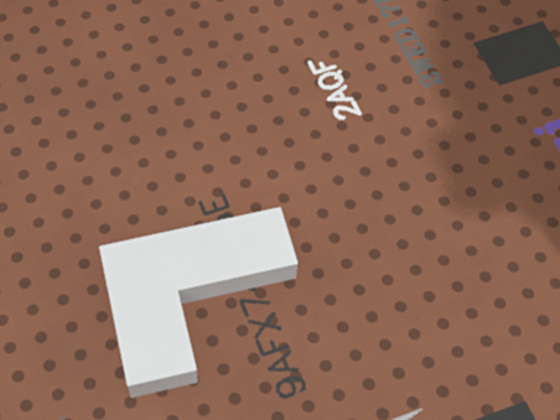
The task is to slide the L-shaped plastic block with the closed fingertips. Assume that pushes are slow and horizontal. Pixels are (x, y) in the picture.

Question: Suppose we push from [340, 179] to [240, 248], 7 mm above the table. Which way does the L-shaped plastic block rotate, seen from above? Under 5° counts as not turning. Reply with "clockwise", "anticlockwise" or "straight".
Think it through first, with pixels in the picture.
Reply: In the picture, it goes mostly left.
The center of mass is at [185, 287].
The push's line passes through the center of mass.
Pushing left, through the center of mass, slides it with almost no turn.
Answer: straight
